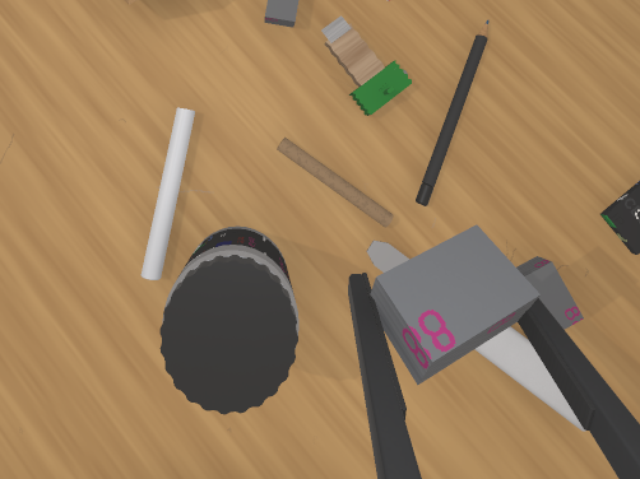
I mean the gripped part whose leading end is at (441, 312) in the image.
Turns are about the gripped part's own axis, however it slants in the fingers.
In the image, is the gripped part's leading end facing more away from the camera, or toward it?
away
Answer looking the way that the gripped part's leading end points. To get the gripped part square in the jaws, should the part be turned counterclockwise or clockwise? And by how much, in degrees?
25.0° clockwise
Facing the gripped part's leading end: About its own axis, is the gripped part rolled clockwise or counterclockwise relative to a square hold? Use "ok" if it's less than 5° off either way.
clockwise
